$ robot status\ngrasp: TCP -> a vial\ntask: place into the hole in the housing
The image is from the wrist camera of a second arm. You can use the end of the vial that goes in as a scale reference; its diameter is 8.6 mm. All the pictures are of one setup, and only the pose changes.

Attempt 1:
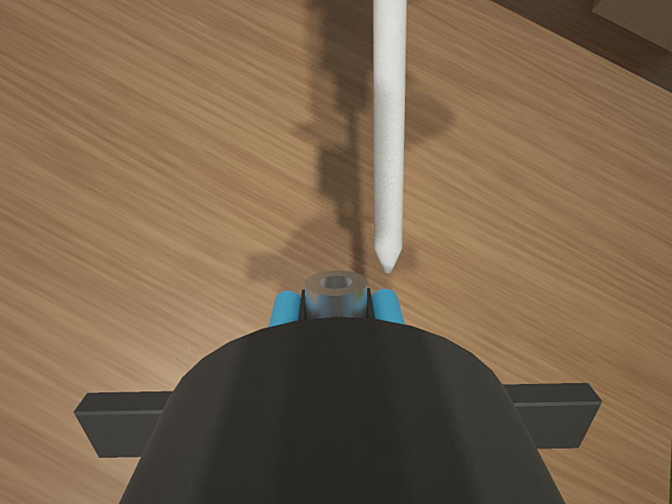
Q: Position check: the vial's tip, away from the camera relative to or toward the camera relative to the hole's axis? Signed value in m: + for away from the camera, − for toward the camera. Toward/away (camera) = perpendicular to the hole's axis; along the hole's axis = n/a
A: +0.0018
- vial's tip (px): (387, 272)

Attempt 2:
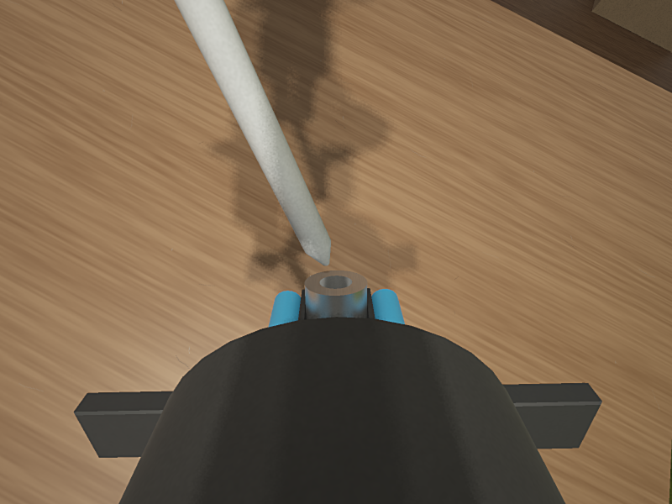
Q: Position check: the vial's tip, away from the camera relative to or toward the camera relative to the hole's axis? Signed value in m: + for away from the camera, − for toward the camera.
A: +0.0024
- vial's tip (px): (326, 263)

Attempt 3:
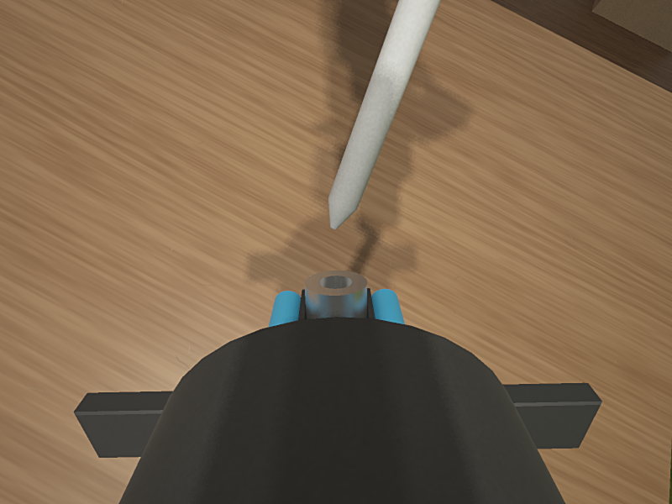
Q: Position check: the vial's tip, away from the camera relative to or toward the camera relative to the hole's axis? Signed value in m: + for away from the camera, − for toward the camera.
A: -0.0034
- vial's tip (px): (333, 227)

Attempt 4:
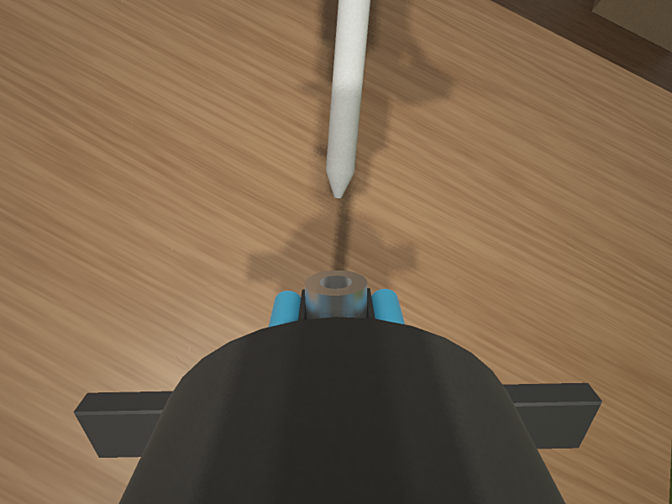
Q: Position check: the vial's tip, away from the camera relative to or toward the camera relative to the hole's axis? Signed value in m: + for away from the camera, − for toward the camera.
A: +0.0059
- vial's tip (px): (337, 197)

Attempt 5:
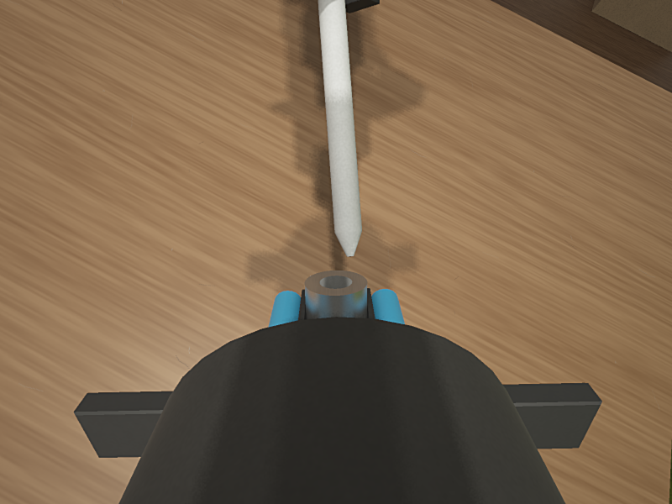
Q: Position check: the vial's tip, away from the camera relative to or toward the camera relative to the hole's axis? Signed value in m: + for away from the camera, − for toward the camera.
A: +0.0024
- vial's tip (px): (350, 256)

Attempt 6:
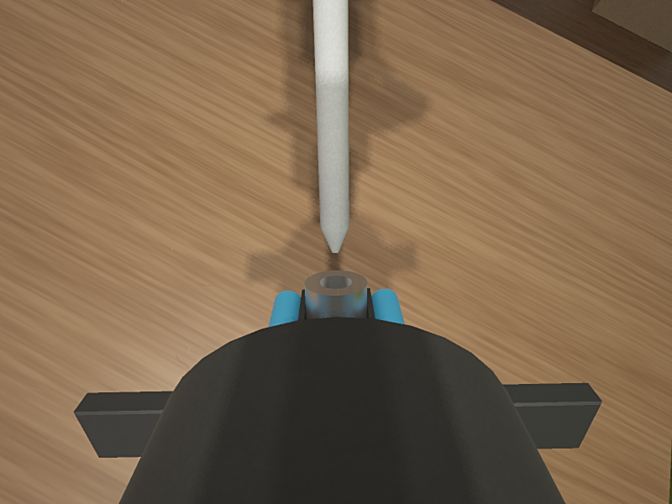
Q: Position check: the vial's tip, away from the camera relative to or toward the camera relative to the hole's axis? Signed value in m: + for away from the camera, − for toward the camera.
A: 0.0000
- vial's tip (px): (335, 251)

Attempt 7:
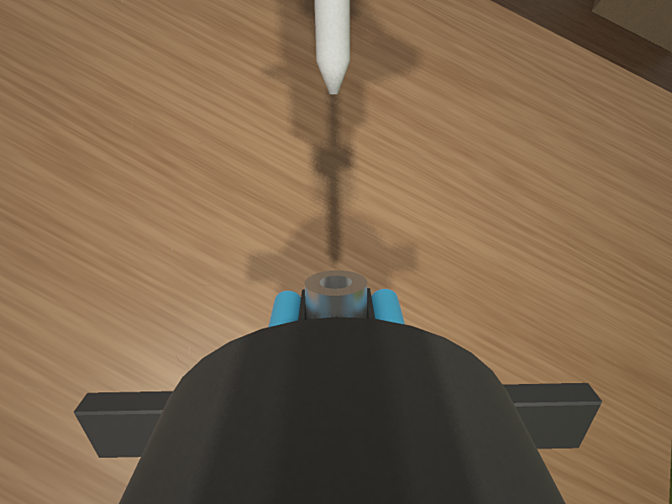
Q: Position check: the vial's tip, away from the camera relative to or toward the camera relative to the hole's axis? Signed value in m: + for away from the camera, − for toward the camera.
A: -0.0004
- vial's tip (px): (333, 94)

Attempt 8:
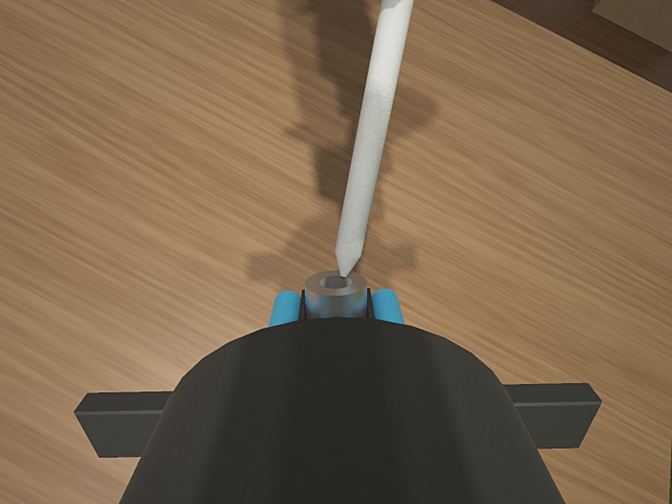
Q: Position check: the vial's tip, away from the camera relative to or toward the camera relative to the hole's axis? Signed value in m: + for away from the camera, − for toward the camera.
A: +0.0040
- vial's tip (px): (343, 275)
